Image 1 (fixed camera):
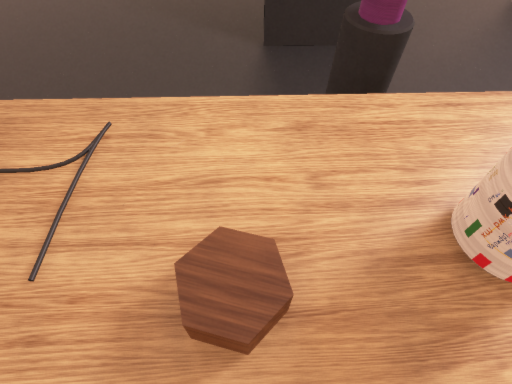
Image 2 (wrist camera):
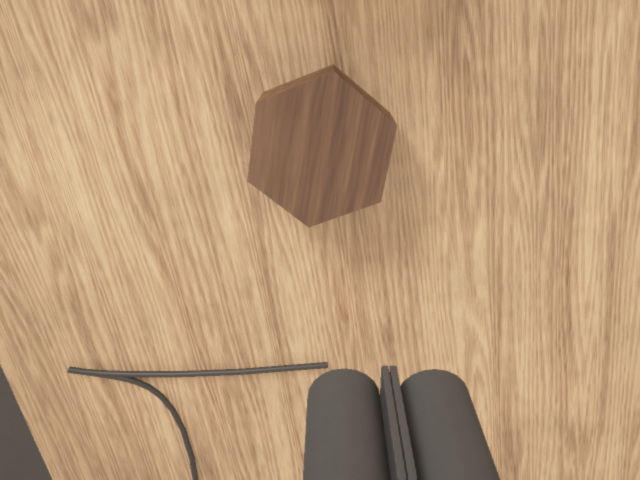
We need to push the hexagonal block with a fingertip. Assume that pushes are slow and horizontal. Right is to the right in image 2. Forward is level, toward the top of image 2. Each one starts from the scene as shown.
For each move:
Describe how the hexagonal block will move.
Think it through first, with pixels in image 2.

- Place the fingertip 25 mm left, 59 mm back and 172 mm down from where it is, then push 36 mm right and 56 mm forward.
Center of mass: (321, 145)
Path: (297, 269) to (373, 160)
Looking along the push, its line passes 23 mm right of the center of mass.
Pushing on the right turns it counterclockwise.
Answer: It slides, and turns counterclockwise by about 40° (seen from above).

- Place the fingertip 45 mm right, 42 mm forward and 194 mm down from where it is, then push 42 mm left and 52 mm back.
Center of mass: (321, 145)
Path: (448, 52) to (354, 162)
Looking along the push, its line passes 20 mm left of the center of mass.
Pushing on the left turns it clockwise.
Answer: It slides, and turns clockwise by about 35° (seen from above).

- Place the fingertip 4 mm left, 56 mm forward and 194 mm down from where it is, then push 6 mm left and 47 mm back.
Center of mass: (321, 145)
Path: (343, 17) to (330, 121)
Looking along the push, its line passes 3 mm left of the center of mass.
That leaves almost no lever to turn it.
Answer: It slides along with almost no turn.

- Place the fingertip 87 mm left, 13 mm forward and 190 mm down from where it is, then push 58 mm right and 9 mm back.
Center of mass: (321, 145)
Path: (167, 116) to (289, 135)
Looking along the push, its line passes 1 mm left of the center of mass.
That leaves almost no lever to turn it.
Answer: It slides along with almost no turn.

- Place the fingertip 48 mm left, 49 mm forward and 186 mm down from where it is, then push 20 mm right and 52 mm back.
Center of mass: (321, 145)
Path: (243, 36) to (290, 151)
Looking along the push, its line passes 15 mm right of the center of mass.
Pushing on the right turns it counterclockwise.
Answer: It slides, and turns counterclockwise by about 20° (seen from above).

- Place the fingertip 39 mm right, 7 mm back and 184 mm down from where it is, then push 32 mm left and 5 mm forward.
Center of mass: (321, 145)
Path: (431, 160) to (365, 149)
Looking along the push, its line passes 1 mm right of the center of mass.
That leaves almost no lever to turn it.
Answer: It slides along with almost no turn.
